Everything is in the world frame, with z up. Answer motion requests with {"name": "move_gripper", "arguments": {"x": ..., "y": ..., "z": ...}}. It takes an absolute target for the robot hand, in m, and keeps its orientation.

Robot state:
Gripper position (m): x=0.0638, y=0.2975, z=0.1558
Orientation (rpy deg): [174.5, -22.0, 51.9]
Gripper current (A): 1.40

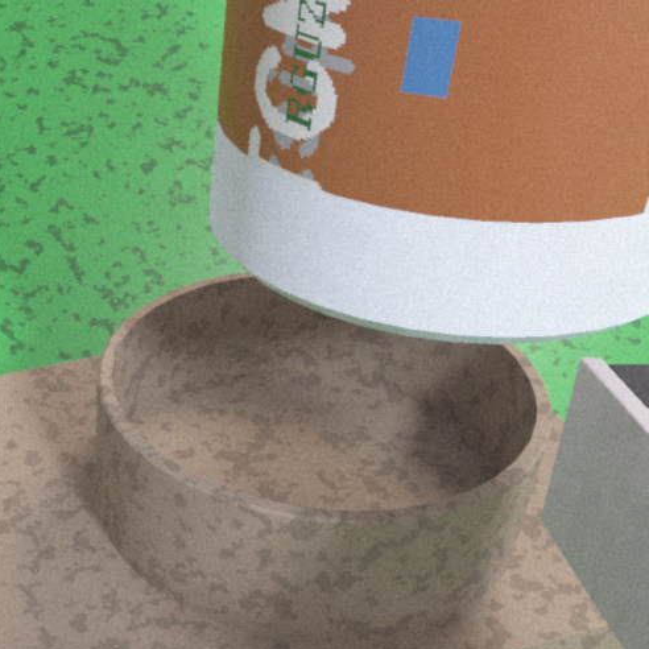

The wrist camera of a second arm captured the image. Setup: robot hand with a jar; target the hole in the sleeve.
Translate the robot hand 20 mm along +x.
{"name": "move_gripper", "arguments": {"x": 0.0838, "y": 0.2975, "z": 0.1558}}

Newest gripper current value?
1.40 A
